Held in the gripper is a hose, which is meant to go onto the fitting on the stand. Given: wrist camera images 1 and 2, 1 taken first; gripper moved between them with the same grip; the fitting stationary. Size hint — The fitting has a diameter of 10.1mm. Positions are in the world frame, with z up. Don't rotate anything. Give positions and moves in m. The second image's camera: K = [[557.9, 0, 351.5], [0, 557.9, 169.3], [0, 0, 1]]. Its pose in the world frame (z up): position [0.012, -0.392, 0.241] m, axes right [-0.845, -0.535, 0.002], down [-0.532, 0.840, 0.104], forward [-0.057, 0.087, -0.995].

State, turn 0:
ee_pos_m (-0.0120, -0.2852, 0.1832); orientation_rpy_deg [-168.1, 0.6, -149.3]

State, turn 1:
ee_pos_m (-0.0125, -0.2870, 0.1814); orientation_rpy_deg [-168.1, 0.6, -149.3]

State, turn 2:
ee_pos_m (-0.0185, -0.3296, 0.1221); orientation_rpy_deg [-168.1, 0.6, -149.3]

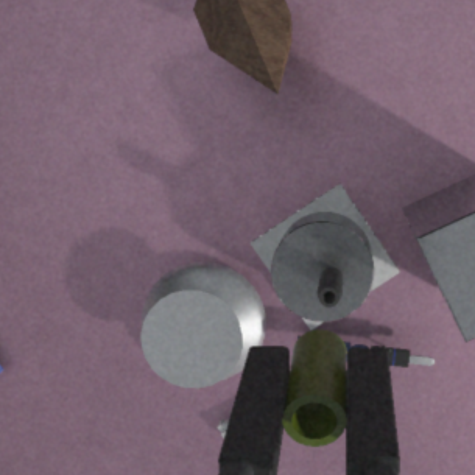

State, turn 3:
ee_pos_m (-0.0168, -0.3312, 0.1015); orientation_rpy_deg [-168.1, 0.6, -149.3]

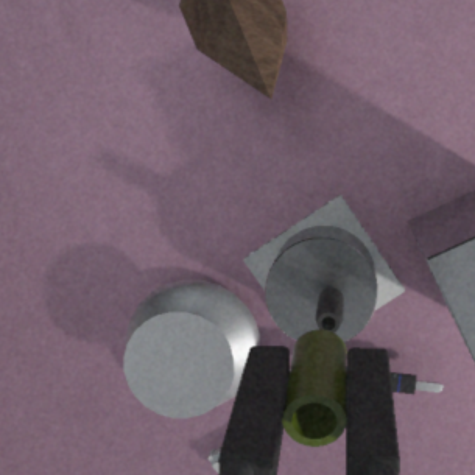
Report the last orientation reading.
[-168.1, 0.6, -149.3]
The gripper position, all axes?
(-0.0168, -0.3312, 0.1015)
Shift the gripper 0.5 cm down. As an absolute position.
(-0.0168, -0.3312, 0.0965)
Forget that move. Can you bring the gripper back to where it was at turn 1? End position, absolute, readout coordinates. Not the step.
(-0.0125, -0.2870, 0.1814)
